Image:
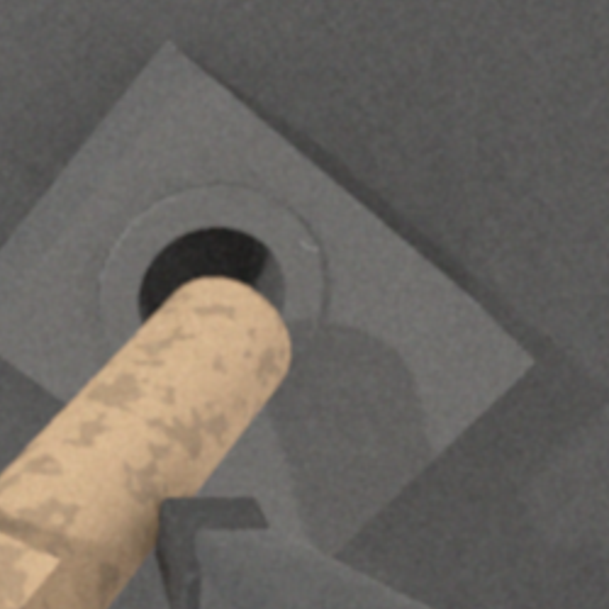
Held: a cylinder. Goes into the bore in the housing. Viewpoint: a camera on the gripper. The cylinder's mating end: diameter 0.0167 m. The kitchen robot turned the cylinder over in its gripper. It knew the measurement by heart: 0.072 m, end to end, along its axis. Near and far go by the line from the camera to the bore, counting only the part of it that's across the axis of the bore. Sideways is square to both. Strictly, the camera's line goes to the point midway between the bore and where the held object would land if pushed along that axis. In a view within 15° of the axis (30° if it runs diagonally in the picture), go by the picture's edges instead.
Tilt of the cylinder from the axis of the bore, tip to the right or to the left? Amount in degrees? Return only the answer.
33° right
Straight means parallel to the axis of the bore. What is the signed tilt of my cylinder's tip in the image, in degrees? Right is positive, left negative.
33°
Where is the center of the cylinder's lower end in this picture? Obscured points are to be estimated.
(228, 336)
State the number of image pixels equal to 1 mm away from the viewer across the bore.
6.9
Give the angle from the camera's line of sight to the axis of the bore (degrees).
21
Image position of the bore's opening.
(211, 298)
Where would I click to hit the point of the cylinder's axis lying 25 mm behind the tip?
(136, 443)
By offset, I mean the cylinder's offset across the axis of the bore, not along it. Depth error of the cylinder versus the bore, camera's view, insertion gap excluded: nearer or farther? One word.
nearer
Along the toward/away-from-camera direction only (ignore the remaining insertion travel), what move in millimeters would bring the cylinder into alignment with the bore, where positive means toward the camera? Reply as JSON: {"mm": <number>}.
{"mm": -1.5}
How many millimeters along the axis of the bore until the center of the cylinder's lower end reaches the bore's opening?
18.1 mm
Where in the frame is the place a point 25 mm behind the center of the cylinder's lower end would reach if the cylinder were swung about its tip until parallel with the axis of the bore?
(265, 419)
